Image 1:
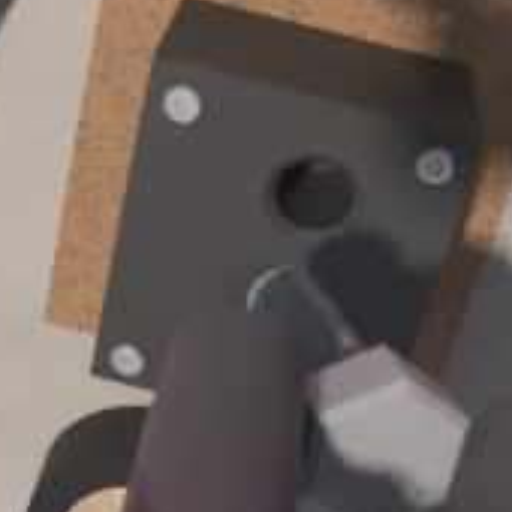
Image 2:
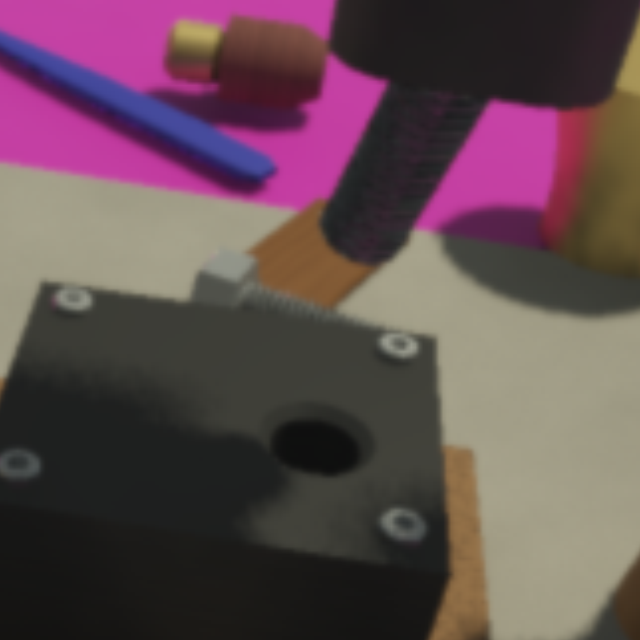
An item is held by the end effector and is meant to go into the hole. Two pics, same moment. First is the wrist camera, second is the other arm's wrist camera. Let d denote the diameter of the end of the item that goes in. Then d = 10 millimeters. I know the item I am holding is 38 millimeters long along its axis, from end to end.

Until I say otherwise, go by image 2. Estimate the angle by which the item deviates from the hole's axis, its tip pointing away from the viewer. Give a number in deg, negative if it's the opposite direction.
15
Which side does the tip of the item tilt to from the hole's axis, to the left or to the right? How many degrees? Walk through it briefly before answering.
Tip at (359, 233)
20 mm back along its center line: (435, 98)
If it were straight, that would be at (398, 59)
The difference has a component of 43.9 px to the right
At about 10.33 px/mm, that's 43.9 / 10.33 = 4.2 mm
Its tail end leans asin(4.2 / 20) = 12° that way, so its tip points to the left
Answer: 12° left
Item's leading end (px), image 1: (285, 301)
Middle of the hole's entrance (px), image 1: (313, 200)
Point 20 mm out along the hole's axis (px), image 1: (306, 273)
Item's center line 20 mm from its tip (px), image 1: (333, 379)
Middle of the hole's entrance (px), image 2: (317, 437)
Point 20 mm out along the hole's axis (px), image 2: (347, 301)
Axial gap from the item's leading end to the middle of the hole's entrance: 27.6 mm
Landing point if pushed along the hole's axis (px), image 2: (316, 426)
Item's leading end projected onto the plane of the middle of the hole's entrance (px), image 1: (298, 197)
